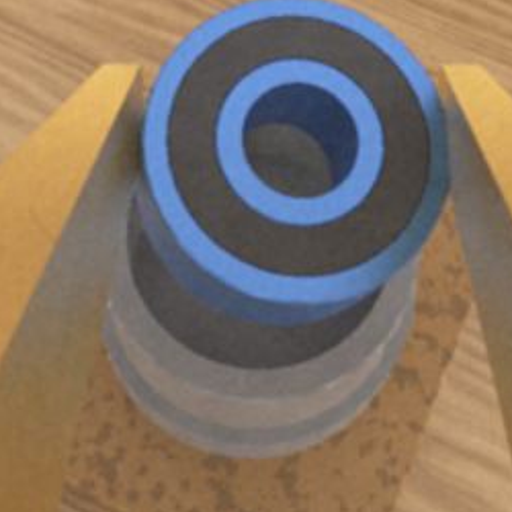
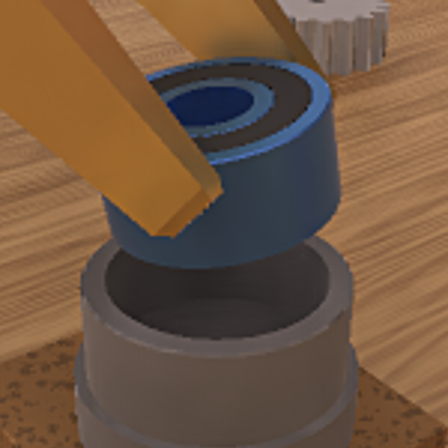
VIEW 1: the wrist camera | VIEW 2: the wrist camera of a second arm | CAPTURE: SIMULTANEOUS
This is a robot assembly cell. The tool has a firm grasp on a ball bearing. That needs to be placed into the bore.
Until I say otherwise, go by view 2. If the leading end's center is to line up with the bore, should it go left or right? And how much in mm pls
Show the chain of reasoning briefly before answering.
Leading end at (224, 202), bore at (218, 274)
Gap along the axis ≈ 14.2 mm
Pushed straight in, it lands at (223, 282)
Its miss has a component of 5.7 px right
Scale that way ≈ 6.32 px/mm
Offset = 5.7 / 6.32 = 0.9 mm
Answer: 0.9 mm left
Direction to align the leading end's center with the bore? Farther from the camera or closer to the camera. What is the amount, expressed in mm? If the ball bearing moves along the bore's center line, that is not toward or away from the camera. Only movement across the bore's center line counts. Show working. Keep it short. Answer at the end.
View 2: leading end at (224, 202), bore at (218, 274)
View 1: leading end at (278, 176), bore at (260, 229)
Let g be the gap along the axis, d the offset away from view 2's camera, and s the offset to the right in view 2
s ≈ 0.9 mm
In view 2 it looks 10.9 mm out along the axis: 0.85 g + 0.52 d = 10.9
In view 1 it looks 1.5 mm across the axis (right is positive): -0.85 d - 0.53 s = 1.5
Solving: g = 14.2 mm, d = -2.3 mm
Answer: 2.3 mm farther
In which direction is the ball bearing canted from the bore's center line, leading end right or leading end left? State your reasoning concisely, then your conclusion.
Leading end at (224, 202)
10 mm back along its center line: (214, 143)
If it were straight, that would be at (225, 141)
The difference has a component of 11.0 px left
At about 6.89 px/mm, that's 11.0 / 6.89 = 1.6 mm
Its back end leans asin(1.6 / 10) = 9° that way, so its leading end points right
Answer: Right
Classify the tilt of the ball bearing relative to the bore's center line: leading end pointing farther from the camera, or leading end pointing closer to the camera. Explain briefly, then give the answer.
Leading end at (224, 202)
10 mm back along its center line: (214, 143)
If it were straight, that would be at (225, 141)
The difference has a component of 1.0 px closer to the camera
At about 2.84 px/mm, that's 1.0 / 2.84 = 0.4 mm
Its back end leans asin(0.4 / 10) = 2° that way, so its leading end points farther from the camera
Answer: Farther
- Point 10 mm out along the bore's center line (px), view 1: (263, 202)
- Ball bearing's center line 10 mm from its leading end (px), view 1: (291, 153)
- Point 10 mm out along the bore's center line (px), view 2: (218, 219)
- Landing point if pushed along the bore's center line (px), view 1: (273, 216)
